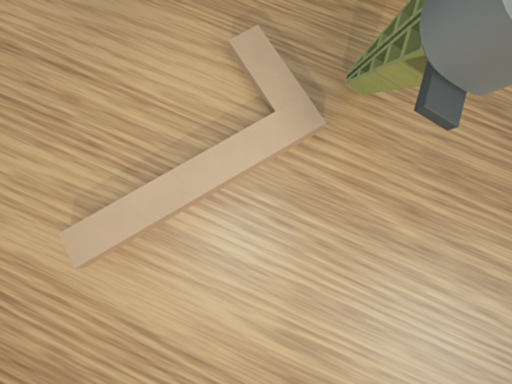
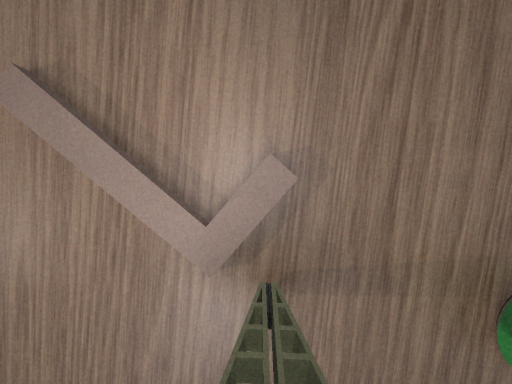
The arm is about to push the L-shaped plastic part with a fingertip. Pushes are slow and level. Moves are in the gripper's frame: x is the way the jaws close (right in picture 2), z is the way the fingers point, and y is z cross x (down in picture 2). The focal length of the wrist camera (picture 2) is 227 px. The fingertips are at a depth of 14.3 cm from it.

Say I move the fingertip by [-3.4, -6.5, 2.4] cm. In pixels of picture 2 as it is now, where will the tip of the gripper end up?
[216, 178]

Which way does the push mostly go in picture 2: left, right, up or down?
up

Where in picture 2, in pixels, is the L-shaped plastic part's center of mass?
[153, 181]

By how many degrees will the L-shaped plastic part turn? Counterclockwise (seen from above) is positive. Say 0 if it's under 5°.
16

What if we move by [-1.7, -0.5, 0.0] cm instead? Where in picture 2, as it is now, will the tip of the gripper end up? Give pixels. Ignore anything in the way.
[240, 284]

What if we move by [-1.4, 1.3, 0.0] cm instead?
[245, 304]

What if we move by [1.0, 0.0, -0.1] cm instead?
[284, 292]
